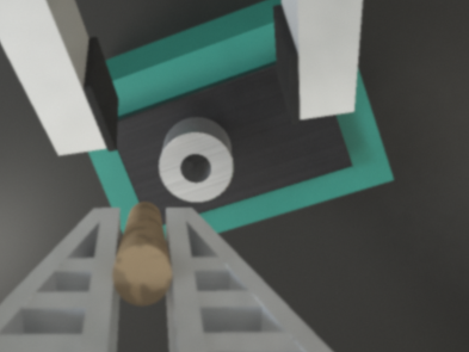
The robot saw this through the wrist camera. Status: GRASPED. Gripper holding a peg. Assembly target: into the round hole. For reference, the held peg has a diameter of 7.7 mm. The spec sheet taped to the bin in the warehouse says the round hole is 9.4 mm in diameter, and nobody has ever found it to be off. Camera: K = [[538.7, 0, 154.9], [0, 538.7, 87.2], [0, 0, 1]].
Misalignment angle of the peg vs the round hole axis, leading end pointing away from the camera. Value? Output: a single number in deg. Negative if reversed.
20

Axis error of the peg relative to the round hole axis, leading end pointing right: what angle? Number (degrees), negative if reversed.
-3

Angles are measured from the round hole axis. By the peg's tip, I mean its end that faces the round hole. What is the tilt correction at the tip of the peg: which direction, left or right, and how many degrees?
Right, 3°

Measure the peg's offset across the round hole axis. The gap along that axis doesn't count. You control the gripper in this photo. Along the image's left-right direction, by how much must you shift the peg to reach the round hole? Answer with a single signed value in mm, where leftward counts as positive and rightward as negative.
-11.3 mm
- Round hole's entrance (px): (195, 168)
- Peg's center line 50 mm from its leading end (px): (142, 260)
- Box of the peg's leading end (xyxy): [128, 201, 160, 234]
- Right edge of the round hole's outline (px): (211, 171)
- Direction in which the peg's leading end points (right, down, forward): [-0.01, 0.12, 0.99]
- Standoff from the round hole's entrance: 3.63 cm
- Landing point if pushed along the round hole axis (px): (158, 163)
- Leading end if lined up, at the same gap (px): (191, 224)
